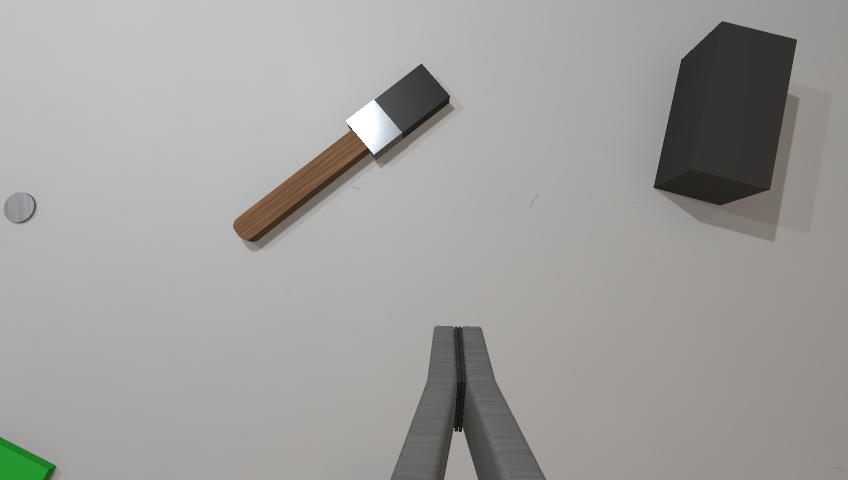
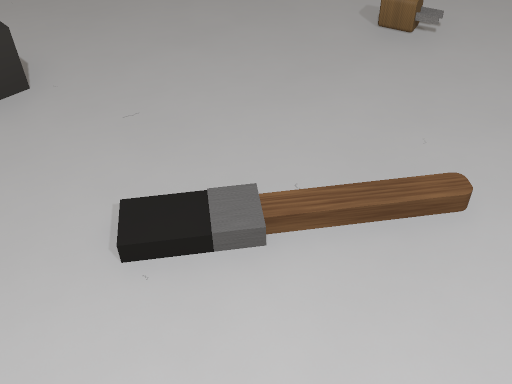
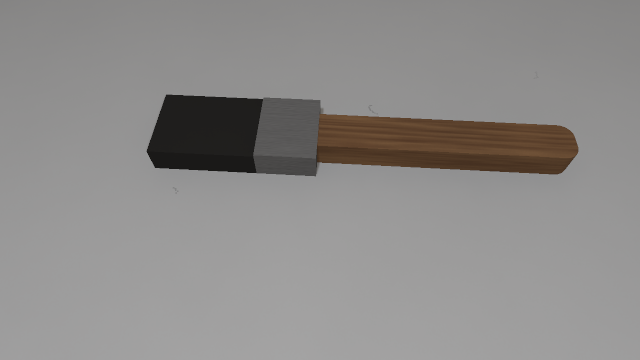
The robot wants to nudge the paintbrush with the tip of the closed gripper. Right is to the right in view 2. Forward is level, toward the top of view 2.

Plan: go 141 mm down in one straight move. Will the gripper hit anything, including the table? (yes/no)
no
